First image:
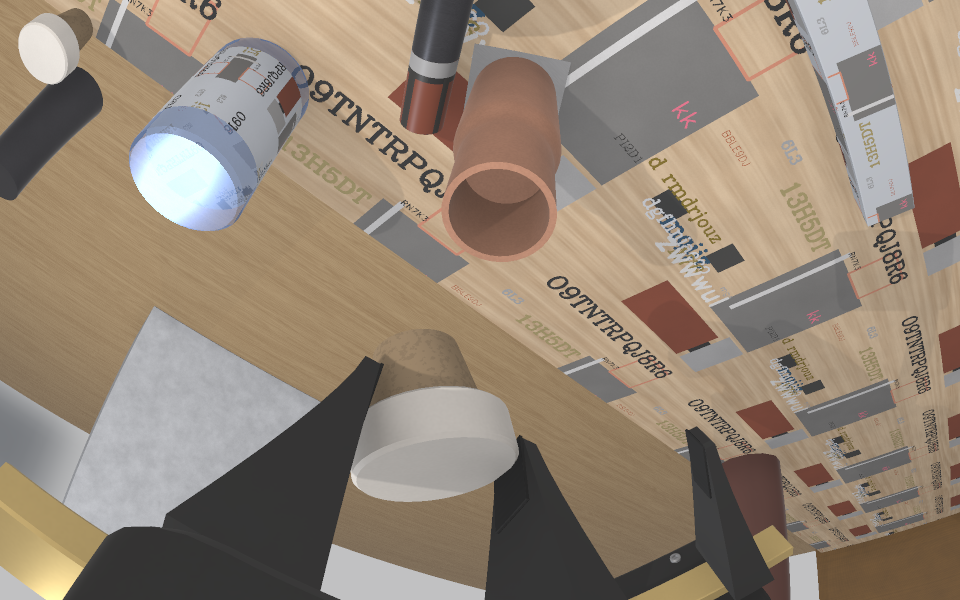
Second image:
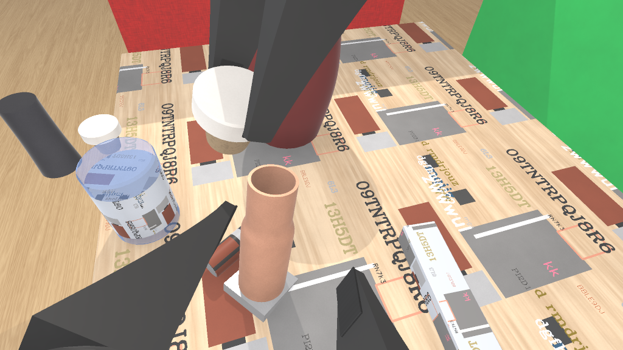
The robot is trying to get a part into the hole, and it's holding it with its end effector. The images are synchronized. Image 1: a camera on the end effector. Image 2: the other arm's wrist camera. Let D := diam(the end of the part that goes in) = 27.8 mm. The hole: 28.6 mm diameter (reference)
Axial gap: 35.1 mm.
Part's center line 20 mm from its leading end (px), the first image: (427,423)
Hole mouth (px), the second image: (273,179)
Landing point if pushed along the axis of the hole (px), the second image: (227,186)
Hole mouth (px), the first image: (498,214)
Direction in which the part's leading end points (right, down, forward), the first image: [-0.21, -0.76, 0.62]
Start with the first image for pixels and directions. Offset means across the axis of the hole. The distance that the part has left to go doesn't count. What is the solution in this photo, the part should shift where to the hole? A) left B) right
B
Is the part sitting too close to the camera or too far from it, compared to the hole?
Too far
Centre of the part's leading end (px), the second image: (227,137)
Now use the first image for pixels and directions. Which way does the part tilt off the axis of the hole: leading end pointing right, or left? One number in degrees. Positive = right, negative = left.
-19
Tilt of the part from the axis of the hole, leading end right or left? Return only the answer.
Left
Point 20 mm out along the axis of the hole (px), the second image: (276,154)
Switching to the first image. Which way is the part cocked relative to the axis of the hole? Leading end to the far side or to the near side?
Near side
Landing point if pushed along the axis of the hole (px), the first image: (436,274)
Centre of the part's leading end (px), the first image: (415,355)
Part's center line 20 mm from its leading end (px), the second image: (233,112)
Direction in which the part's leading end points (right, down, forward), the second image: [-0.33, 0.52, 0.78]
